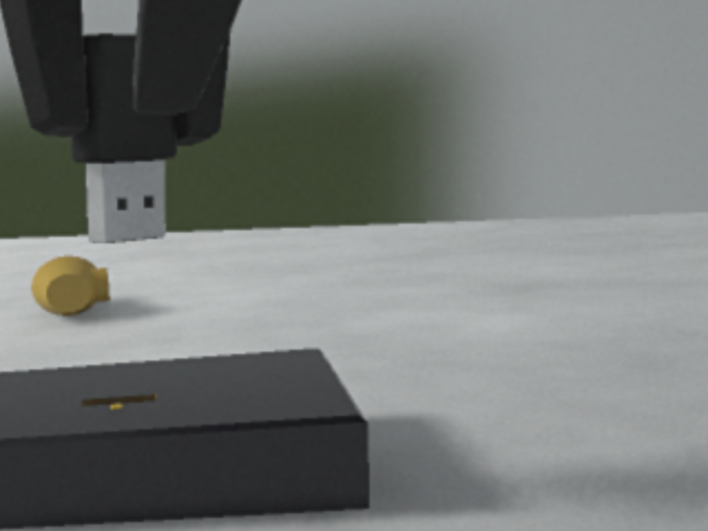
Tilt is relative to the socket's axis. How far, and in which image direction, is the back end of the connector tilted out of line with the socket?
3° to the right

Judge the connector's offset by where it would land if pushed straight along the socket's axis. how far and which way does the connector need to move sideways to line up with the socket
3.6 mm left

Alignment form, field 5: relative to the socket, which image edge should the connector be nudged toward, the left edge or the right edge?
Left edge

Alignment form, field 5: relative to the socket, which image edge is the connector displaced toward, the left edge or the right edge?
Right edge

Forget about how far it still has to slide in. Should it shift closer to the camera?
No

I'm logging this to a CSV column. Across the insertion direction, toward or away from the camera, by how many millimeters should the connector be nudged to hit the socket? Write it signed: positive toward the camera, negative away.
-2.4

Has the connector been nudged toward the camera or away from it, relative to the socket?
Toward it
